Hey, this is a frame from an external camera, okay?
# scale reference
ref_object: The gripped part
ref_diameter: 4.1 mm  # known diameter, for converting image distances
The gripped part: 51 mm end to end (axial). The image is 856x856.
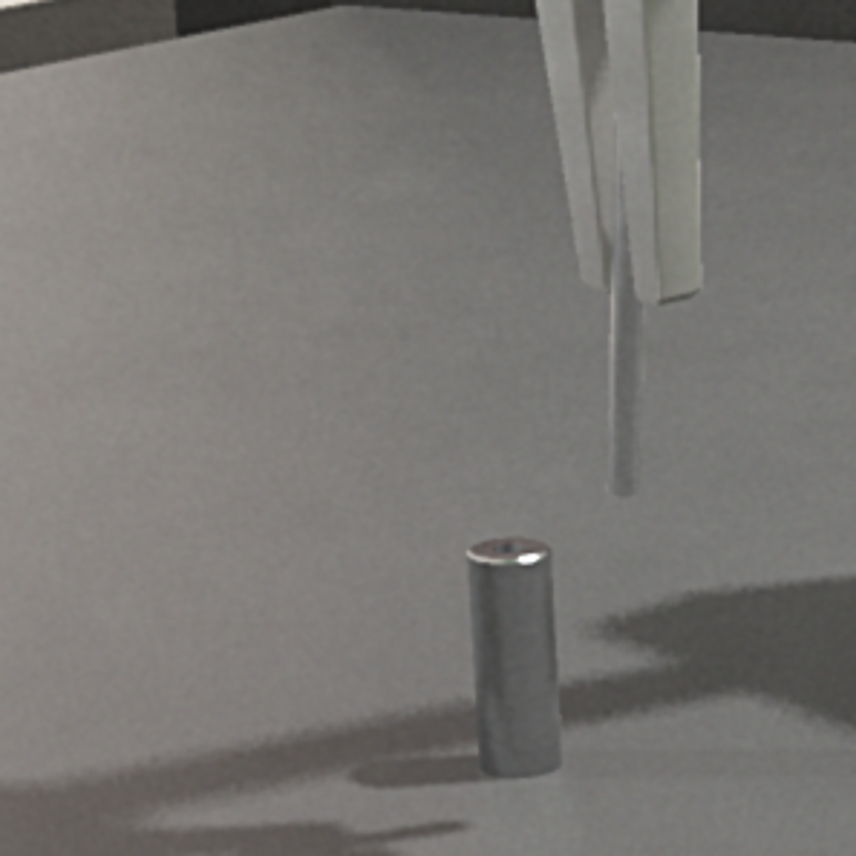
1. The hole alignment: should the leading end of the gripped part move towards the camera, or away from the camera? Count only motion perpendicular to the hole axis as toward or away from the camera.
Away

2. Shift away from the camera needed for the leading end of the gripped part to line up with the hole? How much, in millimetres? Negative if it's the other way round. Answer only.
+19.0
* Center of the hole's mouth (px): (509, 548)
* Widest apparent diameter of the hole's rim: 35 px
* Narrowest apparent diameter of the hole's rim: 9 px
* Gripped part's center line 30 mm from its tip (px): (629, 253)
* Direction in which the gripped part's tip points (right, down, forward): [0.00, 0.96, 0.28]
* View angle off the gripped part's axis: 69°
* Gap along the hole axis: 11.8 mm
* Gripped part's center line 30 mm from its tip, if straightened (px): (612, 247)
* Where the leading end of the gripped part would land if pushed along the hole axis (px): (628, 585)
